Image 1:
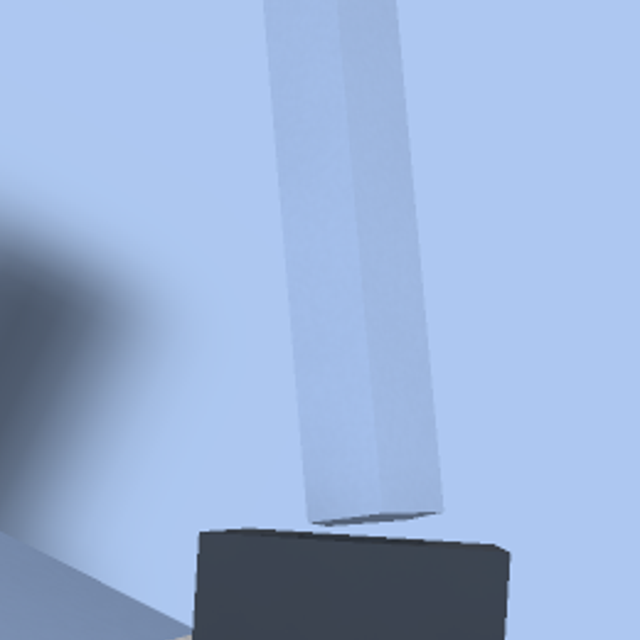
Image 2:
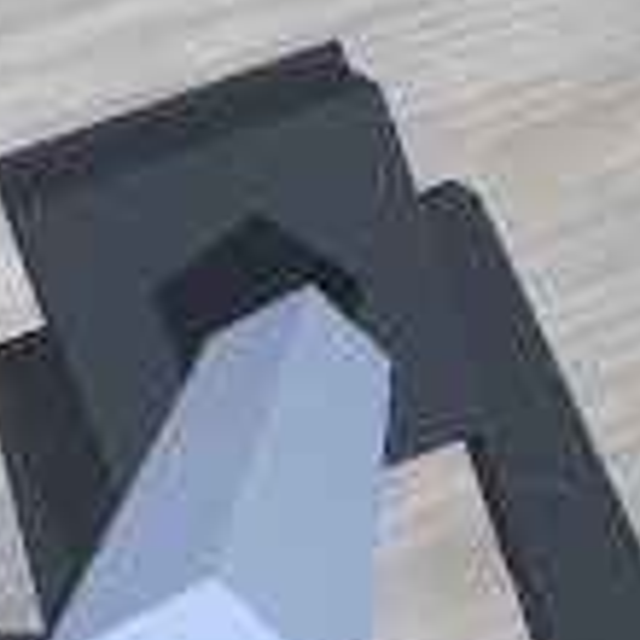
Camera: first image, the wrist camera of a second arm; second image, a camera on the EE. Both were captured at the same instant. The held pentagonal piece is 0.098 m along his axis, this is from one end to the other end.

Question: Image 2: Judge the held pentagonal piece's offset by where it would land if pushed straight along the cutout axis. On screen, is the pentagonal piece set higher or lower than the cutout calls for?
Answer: lower

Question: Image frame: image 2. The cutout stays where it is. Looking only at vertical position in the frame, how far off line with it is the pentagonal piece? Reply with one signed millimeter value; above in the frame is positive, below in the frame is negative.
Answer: -4.3 mm

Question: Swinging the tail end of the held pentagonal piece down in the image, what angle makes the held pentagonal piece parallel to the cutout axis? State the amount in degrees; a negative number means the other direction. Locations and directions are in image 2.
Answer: +1

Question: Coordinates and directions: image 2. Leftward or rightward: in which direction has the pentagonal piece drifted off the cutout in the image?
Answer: Rightward

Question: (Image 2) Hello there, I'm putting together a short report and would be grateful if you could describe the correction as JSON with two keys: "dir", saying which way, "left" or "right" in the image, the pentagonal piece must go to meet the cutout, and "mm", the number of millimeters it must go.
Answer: {"dir": "left", "mm": 2.8}

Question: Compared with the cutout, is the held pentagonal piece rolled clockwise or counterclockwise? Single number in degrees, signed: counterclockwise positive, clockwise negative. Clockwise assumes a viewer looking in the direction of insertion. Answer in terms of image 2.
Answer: -8
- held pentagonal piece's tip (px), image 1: [373, 519]
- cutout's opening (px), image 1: [363, 538]
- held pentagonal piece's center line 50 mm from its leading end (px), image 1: [334, 79]
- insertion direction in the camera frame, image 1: [-0.07, 1.00, 0.00]
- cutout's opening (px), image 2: [259, 322]
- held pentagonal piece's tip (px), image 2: [297, 377]
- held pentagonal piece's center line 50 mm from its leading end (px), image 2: [258, 512]
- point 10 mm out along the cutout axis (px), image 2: [273, 342]
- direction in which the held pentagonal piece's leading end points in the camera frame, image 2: [-0.01, -0.09, 1.00]
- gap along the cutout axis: 2.4 mm
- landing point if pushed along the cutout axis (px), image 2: [293, 372]
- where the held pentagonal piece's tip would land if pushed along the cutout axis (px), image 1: [372, 540]
